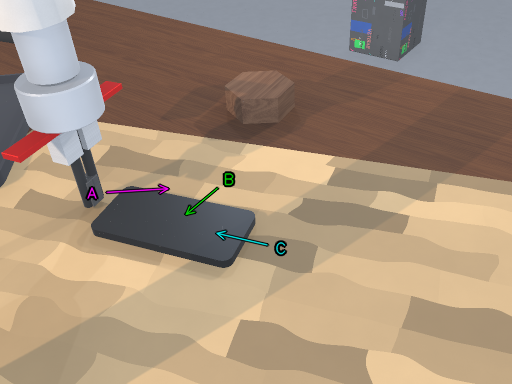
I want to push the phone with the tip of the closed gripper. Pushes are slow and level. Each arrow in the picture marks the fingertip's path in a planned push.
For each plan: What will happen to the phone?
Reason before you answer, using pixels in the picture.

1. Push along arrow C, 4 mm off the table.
Center of mass: (173, 223)
Path: (267, 244) to (217, 233)
The line of the push goes through the center of mass.
That leaves almost no lever to turn it.
Answer: It slides along with almost no turn.
